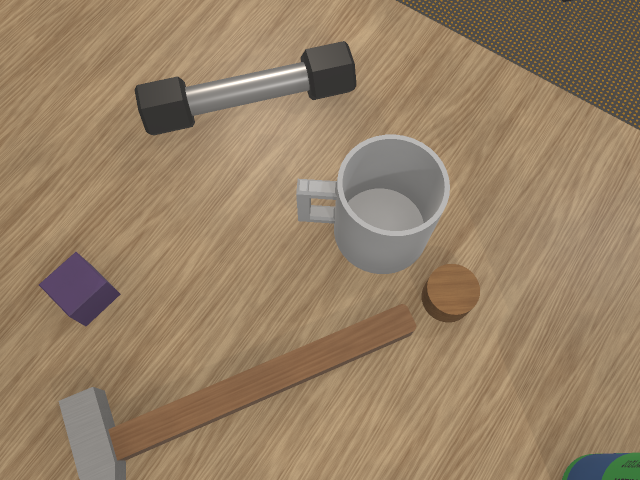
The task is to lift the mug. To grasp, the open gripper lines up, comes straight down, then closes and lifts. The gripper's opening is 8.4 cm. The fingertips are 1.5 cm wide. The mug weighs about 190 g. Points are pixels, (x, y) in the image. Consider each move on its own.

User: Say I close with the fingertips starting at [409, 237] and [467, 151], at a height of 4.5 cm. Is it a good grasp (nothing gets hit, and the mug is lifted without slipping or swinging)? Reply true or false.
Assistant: false

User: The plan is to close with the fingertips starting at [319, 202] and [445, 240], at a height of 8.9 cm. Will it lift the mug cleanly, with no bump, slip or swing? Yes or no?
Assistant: No

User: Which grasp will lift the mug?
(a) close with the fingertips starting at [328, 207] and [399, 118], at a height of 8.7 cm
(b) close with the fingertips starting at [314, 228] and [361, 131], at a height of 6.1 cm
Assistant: (b)

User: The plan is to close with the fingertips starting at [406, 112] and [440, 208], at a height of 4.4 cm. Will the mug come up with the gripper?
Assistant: No

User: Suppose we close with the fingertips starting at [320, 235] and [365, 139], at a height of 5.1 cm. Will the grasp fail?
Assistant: No.

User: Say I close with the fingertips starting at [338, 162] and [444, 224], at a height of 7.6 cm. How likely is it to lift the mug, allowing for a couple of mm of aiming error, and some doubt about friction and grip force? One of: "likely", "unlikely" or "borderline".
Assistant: likely
